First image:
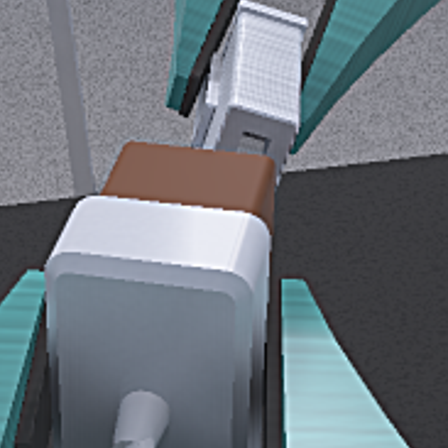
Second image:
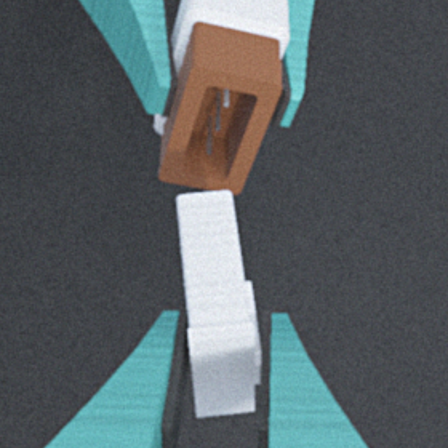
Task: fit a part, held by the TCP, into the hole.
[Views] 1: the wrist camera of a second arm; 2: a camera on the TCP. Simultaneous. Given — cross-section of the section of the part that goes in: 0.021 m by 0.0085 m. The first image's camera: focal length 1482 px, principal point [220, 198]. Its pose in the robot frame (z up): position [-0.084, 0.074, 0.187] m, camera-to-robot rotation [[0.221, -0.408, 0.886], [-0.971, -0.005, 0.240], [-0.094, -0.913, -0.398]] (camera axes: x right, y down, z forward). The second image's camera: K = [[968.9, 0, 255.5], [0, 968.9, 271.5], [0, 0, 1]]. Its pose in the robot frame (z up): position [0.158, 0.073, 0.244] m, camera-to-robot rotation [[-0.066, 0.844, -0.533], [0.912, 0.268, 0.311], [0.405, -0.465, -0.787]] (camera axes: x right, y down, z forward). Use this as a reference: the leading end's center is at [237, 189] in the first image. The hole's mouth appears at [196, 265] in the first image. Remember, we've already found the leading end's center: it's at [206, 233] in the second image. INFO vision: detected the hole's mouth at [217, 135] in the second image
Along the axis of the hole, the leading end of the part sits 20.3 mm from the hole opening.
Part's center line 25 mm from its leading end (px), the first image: [246, 90]
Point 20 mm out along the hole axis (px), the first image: [230, 170]
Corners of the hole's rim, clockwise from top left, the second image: [206, 84], [259, 95], [226, 180], [178, 171]
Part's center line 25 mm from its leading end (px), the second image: [222, 365]
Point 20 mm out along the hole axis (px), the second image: [215, 222]
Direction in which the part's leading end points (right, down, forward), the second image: [-0.12, -0.81, 0.58]
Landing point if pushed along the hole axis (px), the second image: [209, 145]
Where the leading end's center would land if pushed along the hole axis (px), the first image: [204, 287]

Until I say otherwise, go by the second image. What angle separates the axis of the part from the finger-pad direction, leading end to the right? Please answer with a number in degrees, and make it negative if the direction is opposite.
-9

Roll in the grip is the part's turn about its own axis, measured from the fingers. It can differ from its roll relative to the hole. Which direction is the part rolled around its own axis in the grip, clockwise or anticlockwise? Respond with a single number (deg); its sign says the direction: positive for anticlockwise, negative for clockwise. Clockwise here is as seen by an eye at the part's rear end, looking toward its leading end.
0

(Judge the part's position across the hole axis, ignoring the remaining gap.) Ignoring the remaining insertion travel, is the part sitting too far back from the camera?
Yes.

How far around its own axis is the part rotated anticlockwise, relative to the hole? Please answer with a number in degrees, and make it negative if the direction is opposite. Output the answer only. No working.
16

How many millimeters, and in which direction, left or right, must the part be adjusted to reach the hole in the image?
1.4 mm, right

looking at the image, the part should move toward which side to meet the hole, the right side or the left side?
the right side

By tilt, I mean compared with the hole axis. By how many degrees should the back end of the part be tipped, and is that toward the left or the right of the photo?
7°, toward the left.
